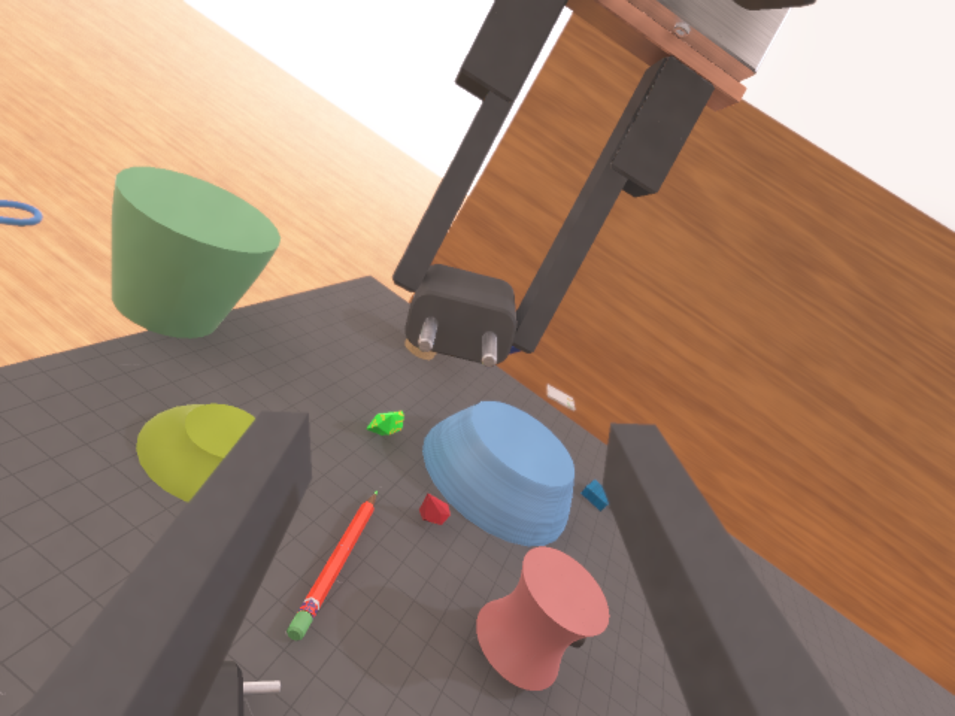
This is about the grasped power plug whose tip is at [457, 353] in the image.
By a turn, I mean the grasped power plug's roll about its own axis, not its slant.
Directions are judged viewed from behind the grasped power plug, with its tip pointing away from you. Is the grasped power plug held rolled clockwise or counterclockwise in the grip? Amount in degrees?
clockwise, 16°
